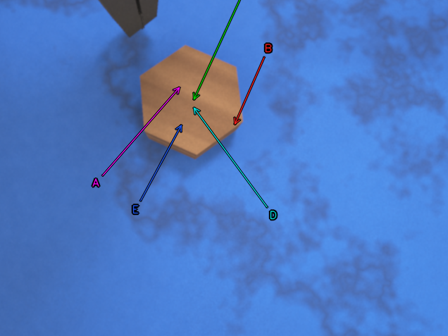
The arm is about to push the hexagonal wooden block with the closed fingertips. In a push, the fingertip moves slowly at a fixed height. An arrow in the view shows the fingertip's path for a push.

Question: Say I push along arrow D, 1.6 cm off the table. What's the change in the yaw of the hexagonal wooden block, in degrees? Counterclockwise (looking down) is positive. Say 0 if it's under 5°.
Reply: 0

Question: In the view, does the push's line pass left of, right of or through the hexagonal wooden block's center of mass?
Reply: Through it

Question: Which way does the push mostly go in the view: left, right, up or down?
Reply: up

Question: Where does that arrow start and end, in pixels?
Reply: From (267, 207) to (194, 108)
